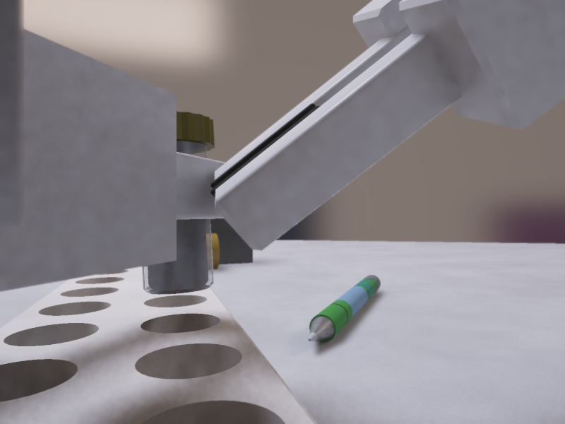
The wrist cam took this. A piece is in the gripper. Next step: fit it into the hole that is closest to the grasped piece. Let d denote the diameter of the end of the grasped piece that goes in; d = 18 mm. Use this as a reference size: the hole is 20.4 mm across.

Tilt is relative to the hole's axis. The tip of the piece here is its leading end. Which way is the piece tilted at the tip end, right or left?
Right
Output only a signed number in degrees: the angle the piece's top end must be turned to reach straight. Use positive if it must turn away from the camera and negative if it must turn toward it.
-2
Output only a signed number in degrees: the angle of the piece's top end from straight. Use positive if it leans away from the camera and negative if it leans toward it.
2
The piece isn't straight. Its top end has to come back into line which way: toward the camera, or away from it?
toward
